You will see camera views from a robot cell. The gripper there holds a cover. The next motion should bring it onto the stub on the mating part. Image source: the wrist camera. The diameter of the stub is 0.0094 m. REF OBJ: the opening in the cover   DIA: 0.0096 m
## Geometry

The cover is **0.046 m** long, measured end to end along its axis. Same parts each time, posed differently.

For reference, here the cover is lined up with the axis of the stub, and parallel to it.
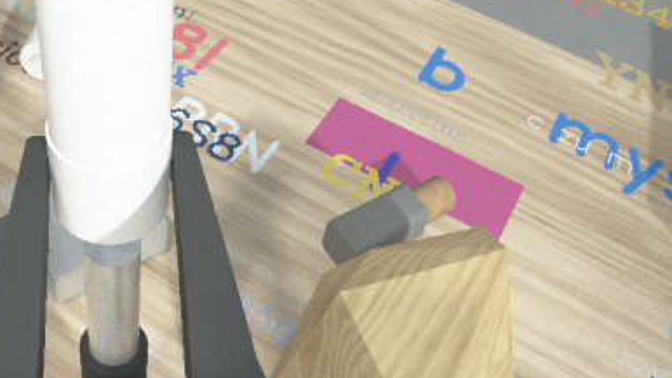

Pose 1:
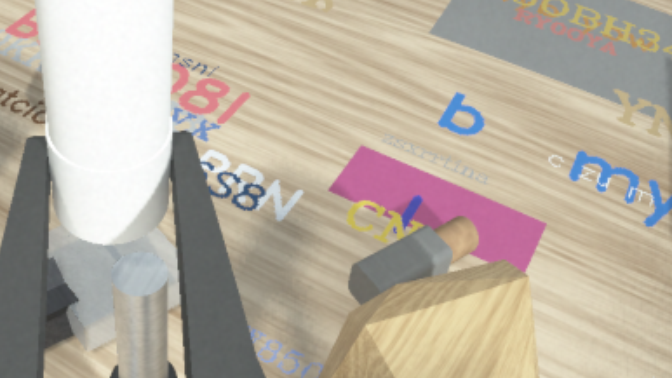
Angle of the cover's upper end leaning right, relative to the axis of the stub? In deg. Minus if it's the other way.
2
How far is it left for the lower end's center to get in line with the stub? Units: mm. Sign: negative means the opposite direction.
-4
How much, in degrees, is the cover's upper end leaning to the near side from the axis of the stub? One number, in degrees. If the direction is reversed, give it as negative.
5
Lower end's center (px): (111, 198)
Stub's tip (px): (139, 273)

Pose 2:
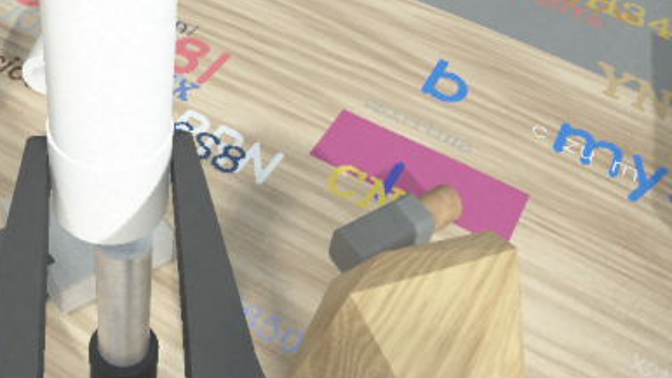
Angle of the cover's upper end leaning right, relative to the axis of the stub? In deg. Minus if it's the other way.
1
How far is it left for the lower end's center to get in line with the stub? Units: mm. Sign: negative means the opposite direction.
-2
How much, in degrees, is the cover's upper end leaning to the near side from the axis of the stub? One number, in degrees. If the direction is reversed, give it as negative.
1
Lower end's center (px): (109, 199)
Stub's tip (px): (123, 236)
